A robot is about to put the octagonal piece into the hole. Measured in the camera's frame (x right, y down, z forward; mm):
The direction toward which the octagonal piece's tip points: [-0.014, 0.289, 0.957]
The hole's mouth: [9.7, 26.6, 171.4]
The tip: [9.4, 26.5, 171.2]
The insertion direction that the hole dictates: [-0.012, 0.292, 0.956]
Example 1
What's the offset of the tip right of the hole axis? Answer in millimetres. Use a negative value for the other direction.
-0.3

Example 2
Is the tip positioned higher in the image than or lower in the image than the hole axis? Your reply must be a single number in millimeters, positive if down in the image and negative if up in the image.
0.0

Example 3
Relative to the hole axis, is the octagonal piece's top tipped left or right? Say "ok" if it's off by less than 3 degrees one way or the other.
ok
